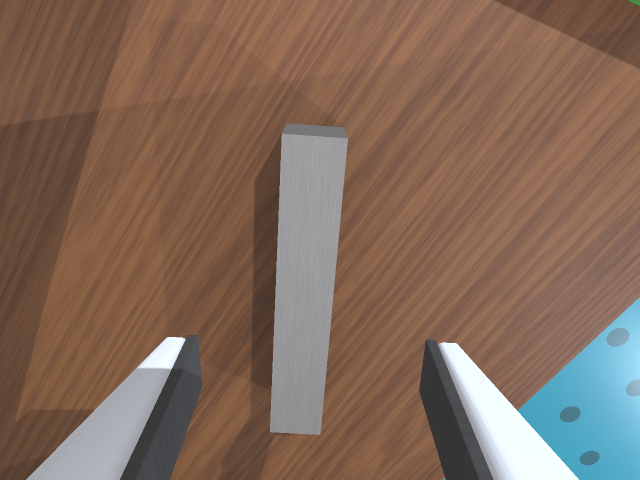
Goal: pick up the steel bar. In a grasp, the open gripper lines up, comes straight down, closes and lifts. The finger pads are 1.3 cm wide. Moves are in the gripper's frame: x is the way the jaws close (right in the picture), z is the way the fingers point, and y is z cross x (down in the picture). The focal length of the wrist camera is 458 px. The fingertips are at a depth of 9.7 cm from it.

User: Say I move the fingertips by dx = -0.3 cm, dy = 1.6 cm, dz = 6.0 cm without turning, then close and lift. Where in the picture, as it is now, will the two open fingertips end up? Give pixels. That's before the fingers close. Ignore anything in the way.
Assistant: (236, 291) and (372, 294)

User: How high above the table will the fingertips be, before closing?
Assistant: 2.8 cm

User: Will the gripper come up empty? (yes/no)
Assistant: yes

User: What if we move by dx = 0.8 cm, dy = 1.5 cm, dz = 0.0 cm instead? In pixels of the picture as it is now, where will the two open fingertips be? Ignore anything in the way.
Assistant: (240, 417) and (448, 421)
